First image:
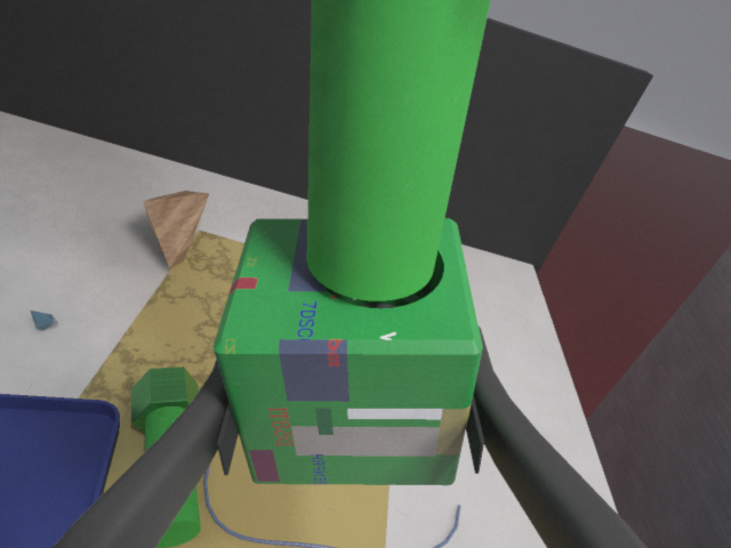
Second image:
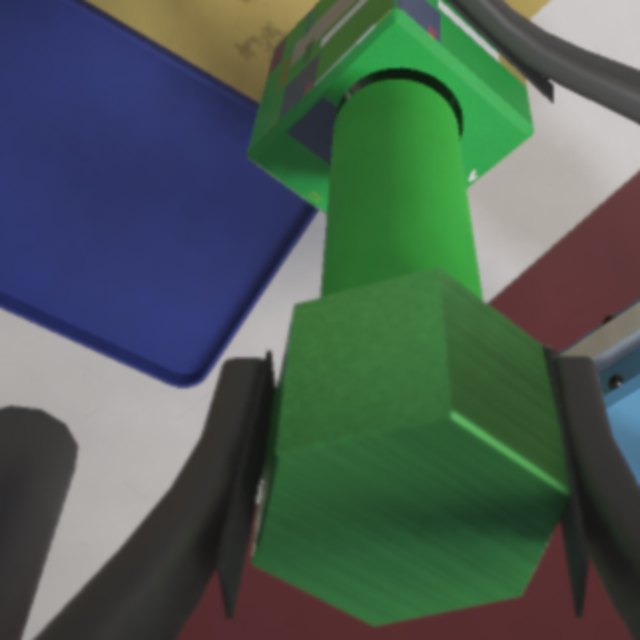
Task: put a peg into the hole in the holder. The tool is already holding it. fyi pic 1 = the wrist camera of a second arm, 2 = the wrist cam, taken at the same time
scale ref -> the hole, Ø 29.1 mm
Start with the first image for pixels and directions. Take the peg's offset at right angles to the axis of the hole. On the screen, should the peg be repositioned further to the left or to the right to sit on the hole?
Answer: It should be repositioned further to the right.

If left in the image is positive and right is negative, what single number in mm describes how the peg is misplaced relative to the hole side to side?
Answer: +2 mm

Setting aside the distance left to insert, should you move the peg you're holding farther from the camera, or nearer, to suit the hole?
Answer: Farther

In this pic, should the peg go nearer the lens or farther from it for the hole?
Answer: Farther

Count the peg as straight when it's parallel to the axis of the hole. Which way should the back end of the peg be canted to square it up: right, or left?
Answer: It should be canted left.

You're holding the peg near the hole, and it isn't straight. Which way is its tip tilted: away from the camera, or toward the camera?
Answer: toward
